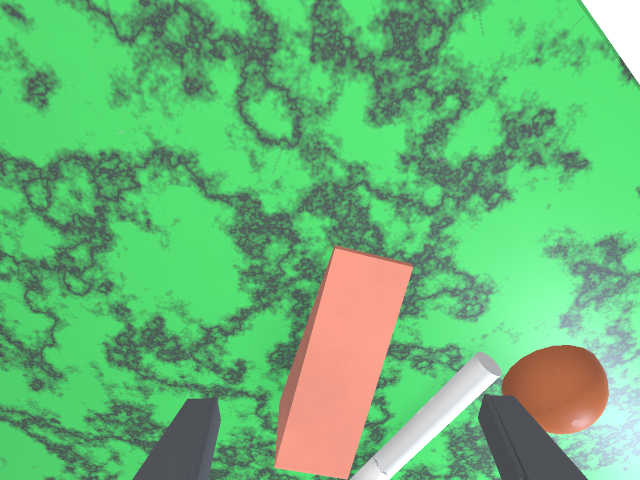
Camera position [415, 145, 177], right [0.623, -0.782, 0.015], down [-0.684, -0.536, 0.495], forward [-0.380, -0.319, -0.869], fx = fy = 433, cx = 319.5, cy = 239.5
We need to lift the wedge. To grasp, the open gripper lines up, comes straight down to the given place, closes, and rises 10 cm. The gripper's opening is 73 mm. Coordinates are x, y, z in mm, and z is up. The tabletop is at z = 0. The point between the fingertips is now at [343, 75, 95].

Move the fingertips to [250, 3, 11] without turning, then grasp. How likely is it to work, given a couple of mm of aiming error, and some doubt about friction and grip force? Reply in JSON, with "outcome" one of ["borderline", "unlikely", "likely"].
{"outcome": "borderline"}
